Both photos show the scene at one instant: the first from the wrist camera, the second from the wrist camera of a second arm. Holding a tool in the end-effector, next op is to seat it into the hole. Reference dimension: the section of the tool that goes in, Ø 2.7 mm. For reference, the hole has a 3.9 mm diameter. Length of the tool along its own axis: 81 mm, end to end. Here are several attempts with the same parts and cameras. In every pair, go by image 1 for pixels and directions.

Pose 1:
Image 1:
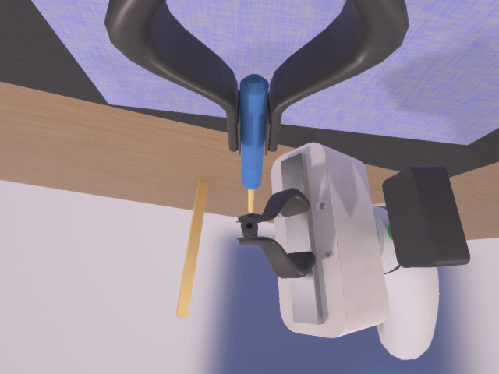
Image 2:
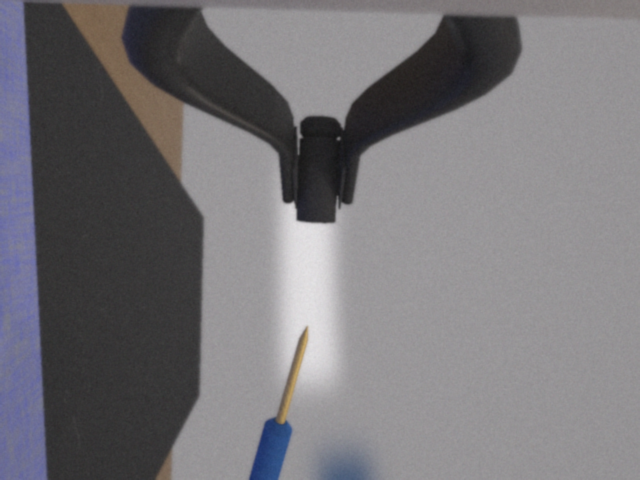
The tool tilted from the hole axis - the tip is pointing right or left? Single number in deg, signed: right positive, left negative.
-2
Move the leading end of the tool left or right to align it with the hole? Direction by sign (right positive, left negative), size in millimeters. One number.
-1.4
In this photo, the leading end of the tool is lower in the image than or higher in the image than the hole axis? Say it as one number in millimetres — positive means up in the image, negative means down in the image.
0.9
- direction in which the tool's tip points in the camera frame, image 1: [-0.01, 0.52, 0.85]

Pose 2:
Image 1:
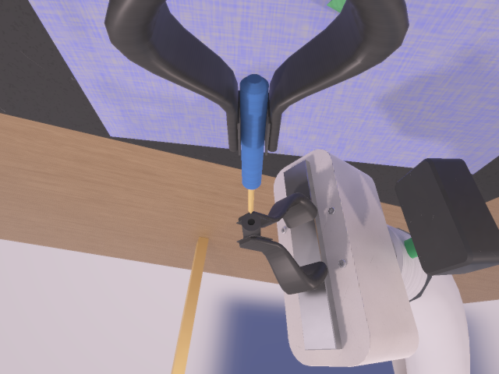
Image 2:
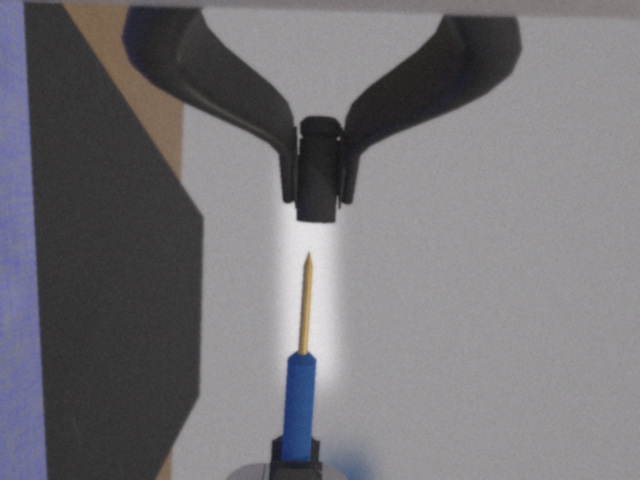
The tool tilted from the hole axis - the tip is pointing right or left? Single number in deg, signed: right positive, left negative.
-2
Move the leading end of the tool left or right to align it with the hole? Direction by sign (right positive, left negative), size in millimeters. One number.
0.0
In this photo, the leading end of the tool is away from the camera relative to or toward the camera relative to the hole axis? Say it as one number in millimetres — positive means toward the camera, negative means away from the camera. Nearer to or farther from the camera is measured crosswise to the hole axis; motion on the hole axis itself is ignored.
-1.3
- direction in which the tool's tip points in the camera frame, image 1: [-0.01, 0.52, 0.85]

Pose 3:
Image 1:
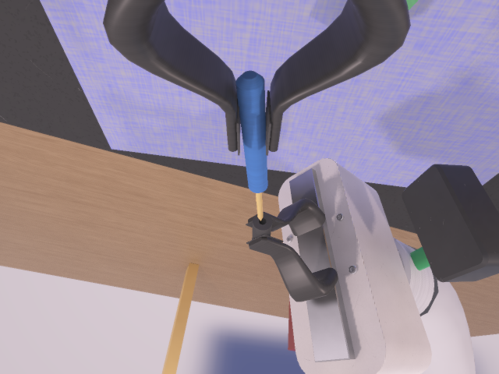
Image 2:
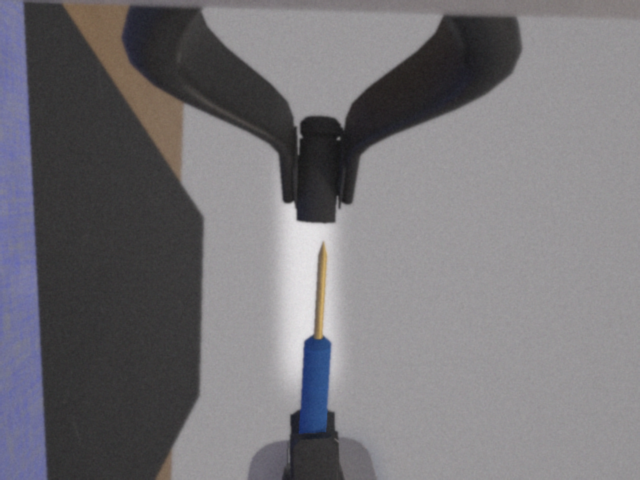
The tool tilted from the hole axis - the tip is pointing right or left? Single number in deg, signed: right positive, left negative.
4
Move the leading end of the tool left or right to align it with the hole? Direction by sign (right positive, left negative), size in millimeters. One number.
1.0
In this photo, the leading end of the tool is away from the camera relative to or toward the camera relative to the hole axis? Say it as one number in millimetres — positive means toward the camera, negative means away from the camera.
2.5
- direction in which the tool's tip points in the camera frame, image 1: [0.07, 0.58, 0.81]

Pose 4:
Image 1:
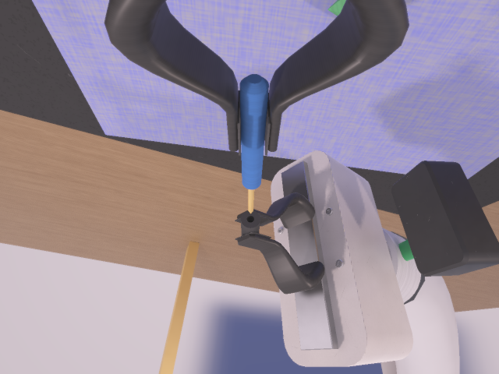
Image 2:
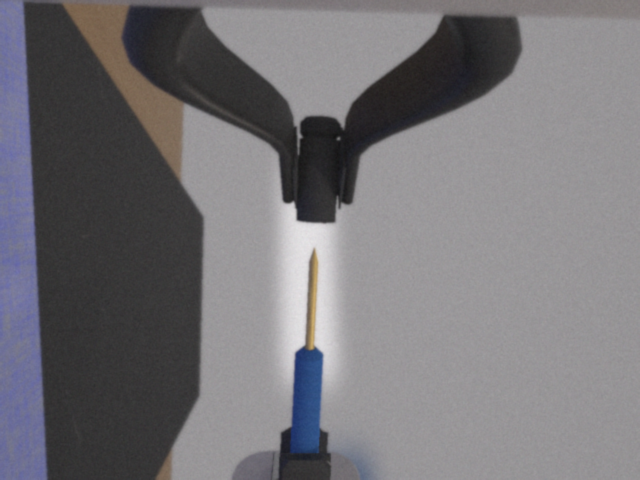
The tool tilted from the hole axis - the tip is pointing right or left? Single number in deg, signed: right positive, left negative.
0
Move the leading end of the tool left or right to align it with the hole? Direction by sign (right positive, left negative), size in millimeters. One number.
0.0
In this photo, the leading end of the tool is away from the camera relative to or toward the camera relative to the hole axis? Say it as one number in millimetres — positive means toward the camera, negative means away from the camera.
0.0
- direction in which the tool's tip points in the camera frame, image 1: [-0.01, 0.52, 0.85]

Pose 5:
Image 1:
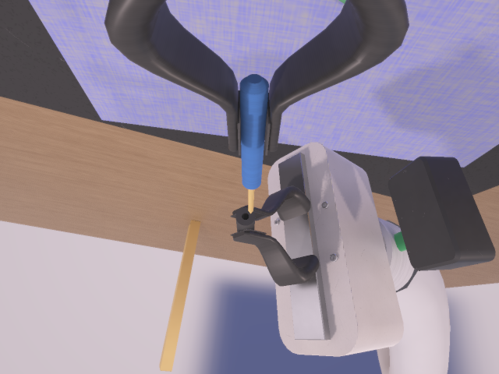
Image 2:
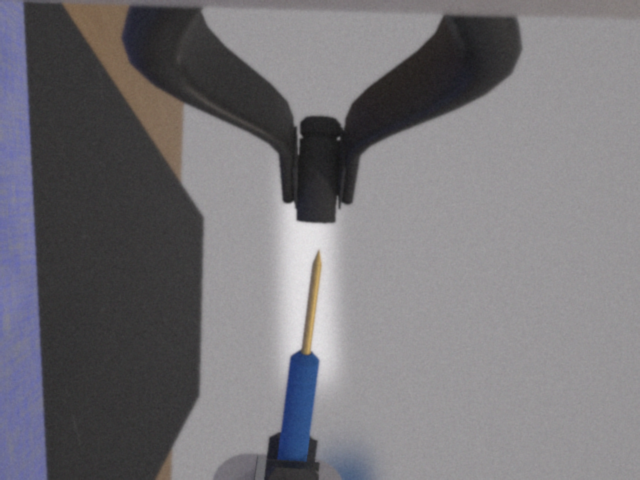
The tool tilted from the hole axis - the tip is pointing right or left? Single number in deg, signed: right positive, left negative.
0
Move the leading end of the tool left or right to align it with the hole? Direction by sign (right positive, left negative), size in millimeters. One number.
-2.7
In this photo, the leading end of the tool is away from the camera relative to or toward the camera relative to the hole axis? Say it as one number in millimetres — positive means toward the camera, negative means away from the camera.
1.0
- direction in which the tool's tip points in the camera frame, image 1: [-0.01, 0.52, 0.85]

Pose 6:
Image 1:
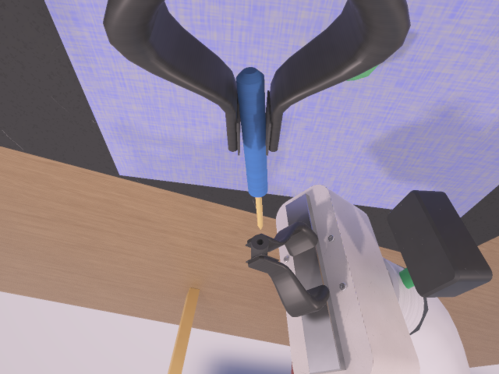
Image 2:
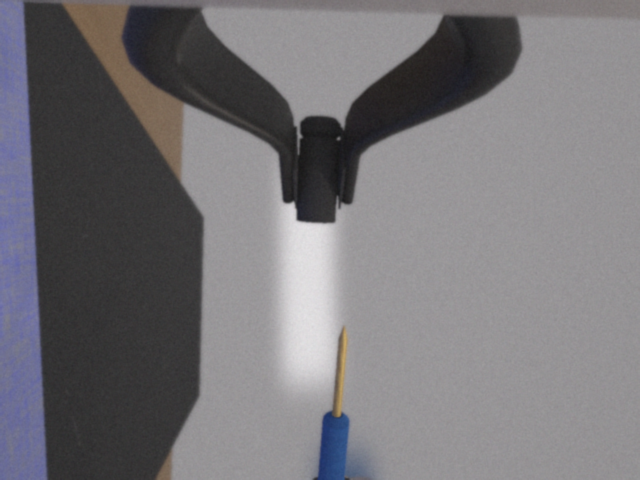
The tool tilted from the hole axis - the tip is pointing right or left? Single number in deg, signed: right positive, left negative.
4
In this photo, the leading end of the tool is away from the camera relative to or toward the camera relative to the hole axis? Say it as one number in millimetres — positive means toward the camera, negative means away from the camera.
9.3
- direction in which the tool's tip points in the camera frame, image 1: [0.07, 0.66, 0.75]
